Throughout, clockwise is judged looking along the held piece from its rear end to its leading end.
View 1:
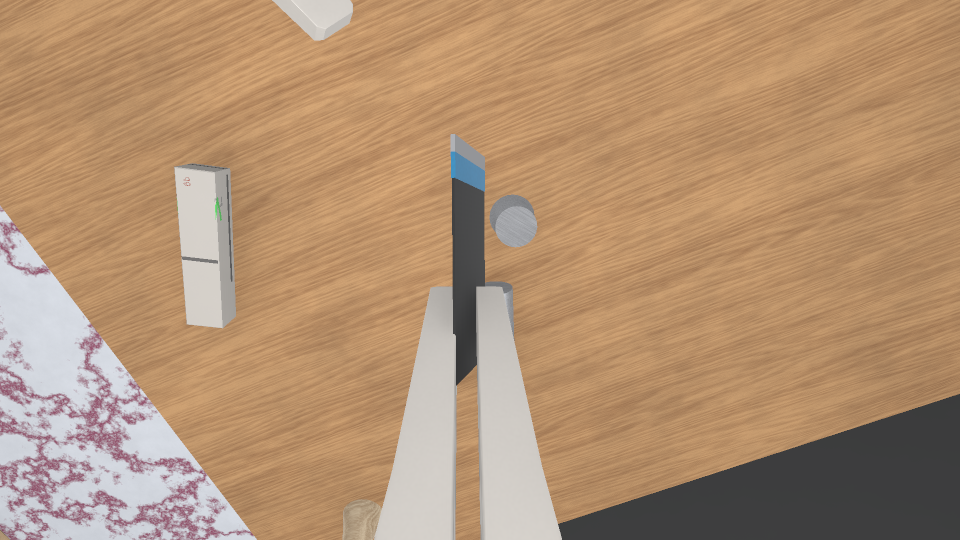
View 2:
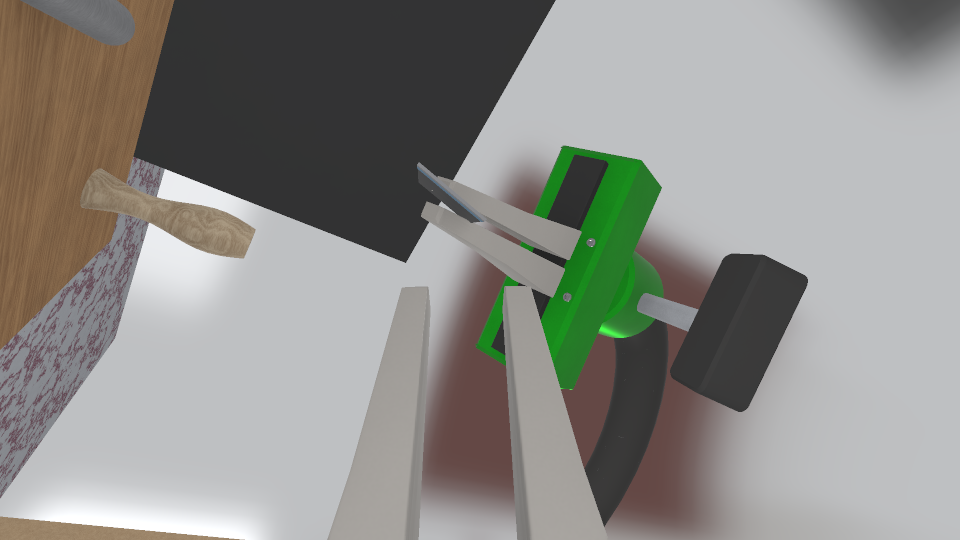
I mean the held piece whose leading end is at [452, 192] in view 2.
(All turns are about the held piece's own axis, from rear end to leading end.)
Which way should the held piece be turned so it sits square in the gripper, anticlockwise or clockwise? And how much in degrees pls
16° clockwise
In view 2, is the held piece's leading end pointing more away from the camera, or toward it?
Toward
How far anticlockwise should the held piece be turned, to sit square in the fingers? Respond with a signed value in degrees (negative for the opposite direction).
-16
